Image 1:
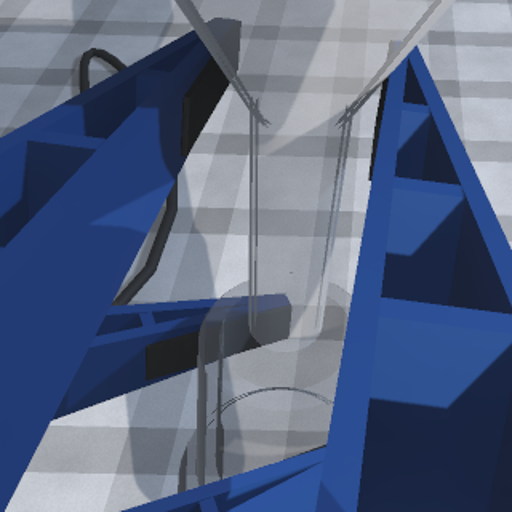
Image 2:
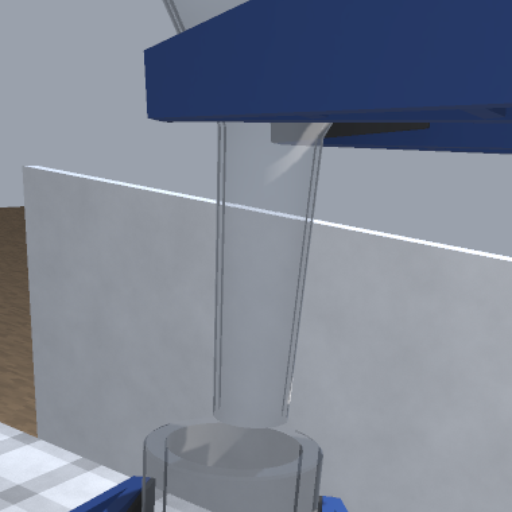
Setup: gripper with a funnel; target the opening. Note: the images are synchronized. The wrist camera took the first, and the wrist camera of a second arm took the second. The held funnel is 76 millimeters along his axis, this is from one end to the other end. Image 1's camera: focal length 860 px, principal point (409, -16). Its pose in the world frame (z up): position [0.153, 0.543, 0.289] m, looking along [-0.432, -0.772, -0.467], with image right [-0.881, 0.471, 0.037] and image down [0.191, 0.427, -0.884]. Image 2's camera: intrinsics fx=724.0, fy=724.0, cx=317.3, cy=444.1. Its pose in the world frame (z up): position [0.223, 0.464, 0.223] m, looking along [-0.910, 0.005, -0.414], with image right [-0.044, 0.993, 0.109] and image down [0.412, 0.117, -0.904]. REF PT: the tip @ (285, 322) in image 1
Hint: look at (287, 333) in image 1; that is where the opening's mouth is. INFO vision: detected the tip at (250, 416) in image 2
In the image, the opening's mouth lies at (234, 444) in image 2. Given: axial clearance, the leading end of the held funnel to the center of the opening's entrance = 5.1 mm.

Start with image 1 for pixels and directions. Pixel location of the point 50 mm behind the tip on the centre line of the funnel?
(307, 39)
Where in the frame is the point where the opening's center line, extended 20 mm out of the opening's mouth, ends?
(294, 236)
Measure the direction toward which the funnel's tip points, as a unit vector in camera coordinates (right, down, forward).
[-0.11, 0.90, 0.41]
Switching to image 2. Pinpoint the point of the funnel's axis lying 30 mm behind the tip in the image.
(265, 208)
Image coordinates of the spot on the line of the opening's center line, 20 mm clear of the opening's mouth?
(243, 315)
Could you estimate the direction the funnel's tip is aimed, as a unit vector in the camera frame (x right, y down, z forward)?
[-0.10, 0.94, 0.33]
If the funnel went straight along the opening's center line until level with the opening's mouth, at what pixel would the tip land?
(248, 448)
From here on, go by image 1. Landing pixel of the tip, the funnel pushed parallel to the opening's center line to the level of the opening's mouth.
(284, 346)
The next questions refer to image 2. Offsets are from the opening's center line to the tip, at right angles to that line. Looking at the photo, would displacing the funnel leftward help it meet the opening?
Yes
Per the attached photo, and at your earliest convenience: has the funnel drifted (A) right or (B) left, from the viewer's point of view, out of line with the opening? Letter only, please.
A
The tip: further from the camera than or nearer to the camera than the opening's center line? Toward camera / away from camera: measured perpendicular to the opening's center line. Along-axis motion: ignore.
Nearer
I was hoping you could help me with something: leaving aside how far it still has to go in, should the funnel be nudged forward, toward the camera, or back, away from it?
back
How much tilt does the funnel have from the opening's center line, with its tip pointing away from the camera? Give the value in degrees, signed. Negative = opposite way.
0
